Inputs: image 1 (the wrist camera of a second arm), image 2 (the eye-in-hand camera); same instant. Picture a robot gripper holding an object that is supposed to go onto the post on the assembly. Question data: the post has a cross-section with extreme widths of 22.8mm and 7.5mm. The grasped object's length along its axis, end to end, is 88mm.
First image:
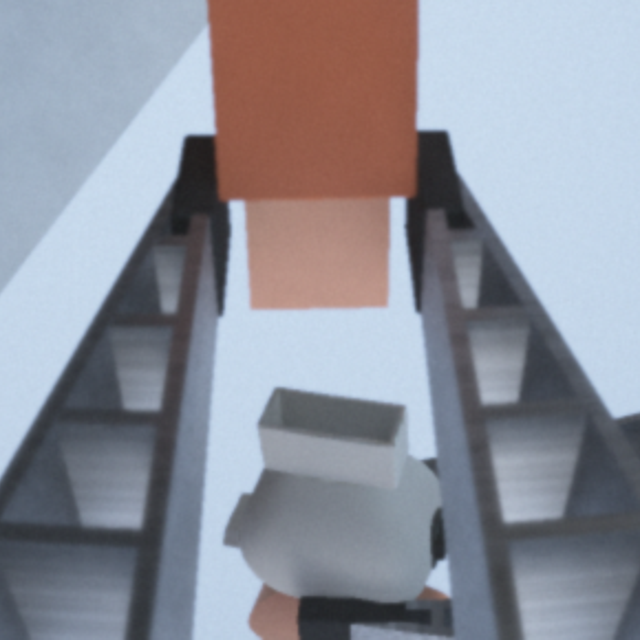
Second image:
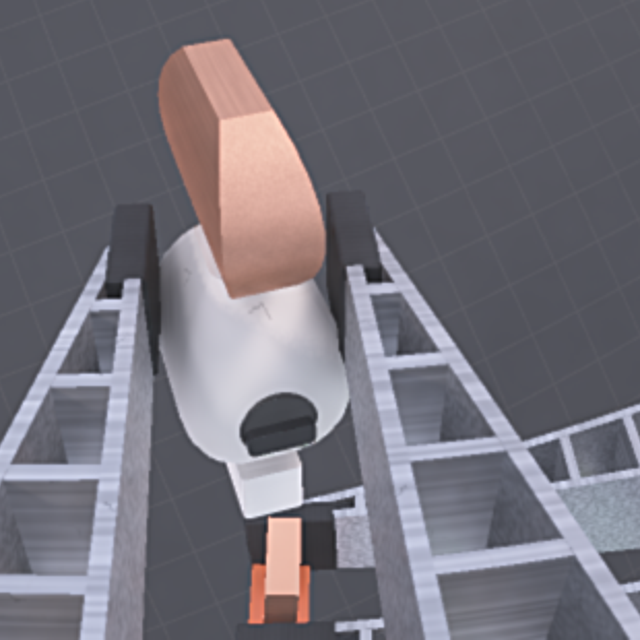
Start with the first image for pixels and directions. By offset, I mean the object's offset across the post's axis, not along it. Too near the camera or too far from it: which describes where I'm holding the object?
Too far from it.
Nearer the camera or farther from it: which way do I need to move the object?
Nearer the camera.
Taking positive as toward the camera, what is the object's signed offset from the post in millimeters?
-7 mm
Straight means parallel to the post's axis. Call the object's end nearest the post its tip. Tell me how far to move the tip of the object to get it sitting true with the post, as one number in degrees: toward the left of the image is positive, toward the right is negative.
-4°
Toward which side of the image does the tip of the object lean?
Left
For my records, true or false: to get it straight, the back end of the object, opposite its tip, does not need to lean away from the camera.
True
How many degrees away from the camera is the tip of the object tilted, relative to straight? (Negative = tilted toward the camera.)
-4°
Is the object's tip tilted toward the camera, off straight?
Yes.
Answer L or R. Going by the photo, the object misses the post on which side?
R
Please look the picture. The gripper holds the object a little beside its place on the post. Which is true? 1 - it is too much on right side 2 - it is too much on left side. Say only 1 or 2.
1
